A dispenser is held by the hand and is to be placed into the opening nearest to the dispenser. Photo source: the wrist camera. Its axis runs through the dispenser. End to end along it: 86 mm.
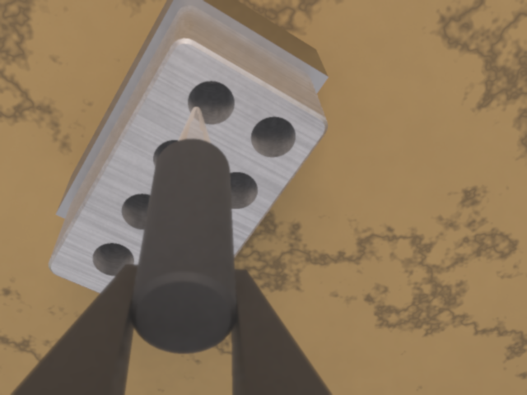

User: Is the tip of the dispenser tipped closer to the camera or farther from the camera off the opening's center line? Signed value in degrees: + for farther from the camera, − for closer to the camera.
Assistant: 1
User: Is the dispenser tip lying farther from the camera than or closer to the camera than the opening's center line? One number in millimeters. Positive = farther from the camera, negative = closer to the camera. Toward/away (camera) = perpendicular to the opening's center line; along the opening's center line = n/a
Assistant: -4.7
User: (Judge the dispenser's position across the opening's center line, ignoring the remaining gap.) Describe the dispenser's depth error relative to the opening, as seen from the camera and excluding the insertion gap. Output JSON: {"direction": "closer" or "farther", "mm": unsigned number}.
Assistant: {"direction": "closer", "mm": 4.7}
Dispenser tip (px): (196, 110)
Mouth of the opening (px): (211, 103)
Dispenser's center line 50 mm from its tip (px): (190, 202)
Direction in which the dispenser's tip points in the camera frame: [-0.07, -0.50, 0.86]
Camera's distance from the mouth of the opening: 19.5 cm
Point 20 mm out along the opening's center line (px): (211, 130)
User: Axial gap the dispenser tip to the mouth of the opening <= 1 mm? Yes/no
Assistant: No
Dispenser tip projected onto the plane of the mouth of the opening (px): (197, 87)
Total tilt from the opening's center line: 1°
